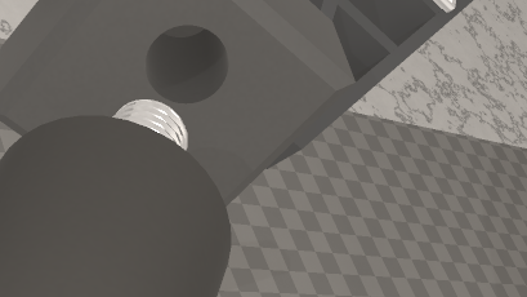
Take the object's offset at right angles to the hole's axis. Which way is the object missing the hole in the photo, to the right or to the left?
It's missing it to the left.

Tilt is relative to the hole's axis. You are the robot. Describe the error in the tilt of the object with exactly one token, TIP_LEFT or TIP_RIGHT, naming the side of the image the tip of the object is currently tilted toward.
TIP_RIGHT

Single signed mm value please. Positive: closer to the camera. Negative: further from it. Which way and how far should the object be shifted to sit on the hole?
3.2

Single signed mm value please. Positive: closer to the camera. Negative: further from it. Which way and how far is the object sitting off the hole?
-3.2
